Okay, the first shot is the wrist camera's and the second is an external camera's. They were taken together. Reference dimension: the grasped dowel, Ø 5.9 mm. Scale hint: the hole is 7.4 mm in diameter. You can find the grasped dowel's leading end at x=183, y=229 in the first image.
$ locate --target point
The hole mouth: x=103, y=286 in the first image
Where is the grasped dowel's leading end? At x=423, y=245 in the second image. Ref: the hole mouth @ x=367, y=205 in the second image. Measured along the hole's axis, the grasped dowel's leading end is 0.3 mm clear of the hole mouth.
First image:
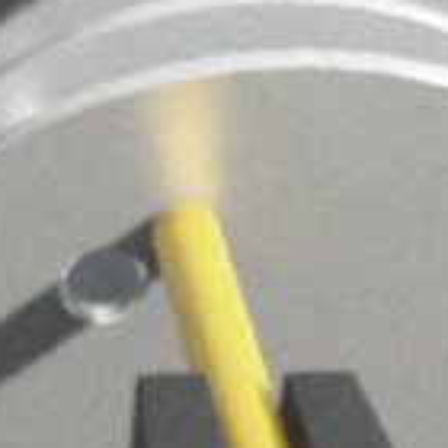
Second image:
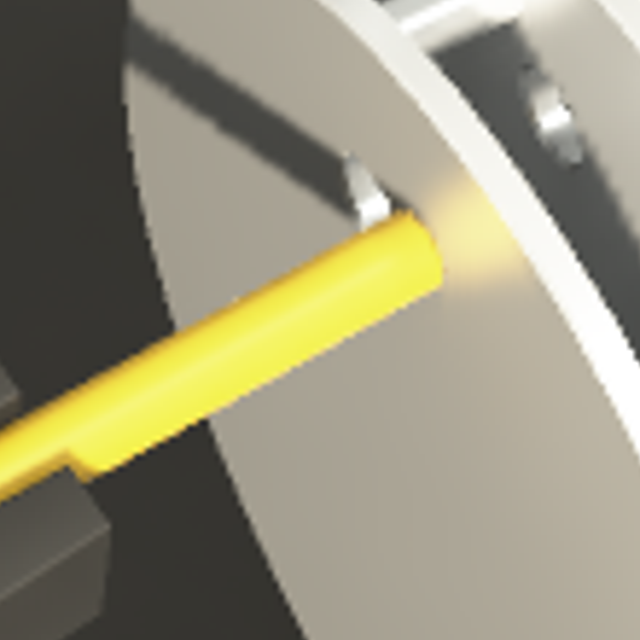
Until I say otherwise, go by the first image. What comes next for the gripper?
Tilt the grasped dowel's tail end 3° to the left, pivoting on its tip. Move the grasped dowel 8 mm to the left and 5 mm further from the camera. Then guide it straight in.
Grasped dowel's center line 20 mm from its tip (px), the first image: x=217, y=345
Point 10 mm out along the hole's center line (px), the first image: x=108, y=342
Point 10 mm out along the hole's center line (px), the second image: x=243, y=266
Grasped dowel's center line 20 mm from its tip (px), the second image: x=177, y=381
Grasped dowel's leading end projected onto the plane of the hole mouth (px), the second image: x=426, y=243
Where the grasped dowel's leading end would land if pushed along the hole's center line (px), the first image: x=183, y=228

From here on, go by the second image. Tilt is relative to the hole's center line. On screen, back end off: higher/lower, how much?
Lower, 3°
